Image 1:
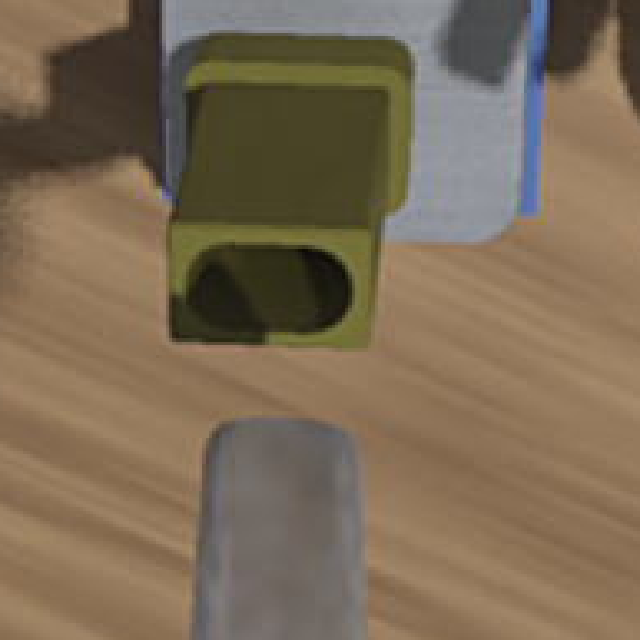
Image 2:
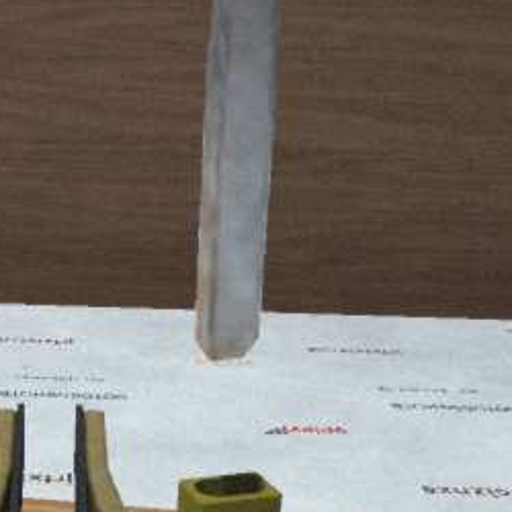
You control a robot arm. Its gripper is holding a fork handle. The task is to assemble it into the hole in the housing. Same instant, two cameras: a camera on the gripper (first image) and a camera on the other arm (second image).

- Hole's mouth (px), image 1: (268, 288)
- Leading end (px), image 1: (282, 438)
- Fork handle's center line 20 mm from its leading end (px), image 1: (280, 539)
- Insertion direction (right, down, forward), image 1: [0.06, -0.57, 0.82]
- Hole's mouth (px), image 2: (230, 486)
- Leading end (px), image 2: (225, 356)
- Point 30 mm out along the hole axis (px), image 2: (242, 349)
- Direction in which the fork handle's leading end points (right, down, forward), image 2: [0.01, 0.92, 0.39]
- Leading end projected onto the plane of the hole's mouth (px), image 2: (214, 487)
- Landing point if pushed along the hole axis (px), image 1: (306, 294)

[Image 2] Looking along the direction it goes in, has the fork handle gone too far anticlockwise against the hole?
No

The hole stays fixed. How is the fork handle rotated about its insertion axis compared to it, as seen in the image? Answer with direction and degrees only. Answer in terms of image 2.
clockwise 3 degrees

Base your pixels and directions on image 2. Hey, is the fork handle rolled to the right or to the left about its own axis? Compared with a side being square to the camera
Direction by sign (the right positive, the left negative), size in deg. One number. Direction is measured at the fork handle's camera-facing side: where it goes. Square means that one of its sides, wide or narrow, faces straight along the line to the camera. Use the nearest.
24

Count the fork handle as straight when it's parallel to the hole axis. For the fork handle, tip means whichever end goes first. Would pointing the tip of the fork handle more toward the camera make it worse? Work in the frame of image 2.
No

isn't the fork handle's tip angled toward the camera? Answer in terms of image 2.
no

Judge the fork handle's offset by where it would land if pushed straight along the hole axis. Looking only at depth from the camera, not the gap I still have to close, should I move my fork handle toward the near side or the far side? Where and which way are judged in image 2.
Toward the far side.

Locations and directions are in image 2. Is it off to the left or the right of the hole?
left

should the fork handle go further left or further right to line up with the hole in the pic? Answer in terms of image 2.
further right

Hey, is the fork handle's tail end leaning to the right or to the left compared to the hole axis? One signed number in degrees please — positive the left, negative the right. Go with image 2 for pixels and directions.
1

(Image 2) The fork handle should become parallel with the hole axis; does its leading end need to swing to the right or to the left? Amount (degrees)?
1° left
